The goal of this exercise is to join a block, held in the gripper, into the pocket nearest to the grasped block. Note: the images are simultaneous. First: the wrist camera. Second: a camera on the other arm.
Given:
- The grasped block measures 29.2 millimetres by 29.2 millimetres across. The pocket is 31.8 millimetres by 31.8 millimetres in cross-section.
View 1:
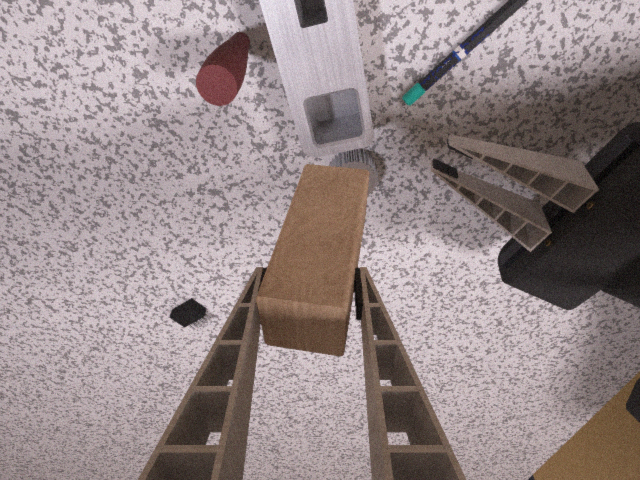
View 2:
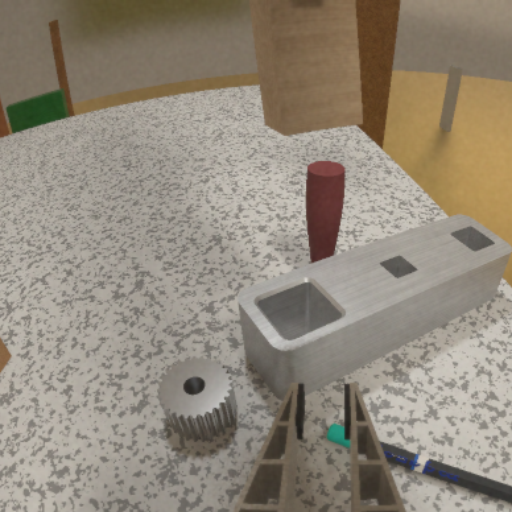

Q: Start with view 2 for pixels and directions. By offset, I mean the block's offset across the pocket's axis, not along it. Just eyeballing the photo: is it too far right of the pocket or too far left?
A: It's too far right.
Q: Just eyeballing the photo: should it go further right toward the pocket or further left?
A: It should go further left.
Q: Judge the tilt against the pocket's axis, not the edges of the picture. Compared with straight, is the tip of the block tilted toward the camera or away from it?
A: The tip is tilted 8° toward the camera.
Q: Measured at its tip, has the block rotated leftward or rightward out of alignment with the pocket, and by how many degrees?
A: Rightward, 7°
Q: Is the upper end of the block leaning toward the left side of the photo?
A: Yes
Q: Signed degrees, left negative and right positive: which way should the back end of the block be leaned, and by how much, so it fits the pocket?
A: +7°
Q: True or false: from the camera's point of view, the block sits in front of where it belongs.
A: False
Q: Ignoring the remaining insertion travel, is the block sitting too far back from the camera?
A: Yes.
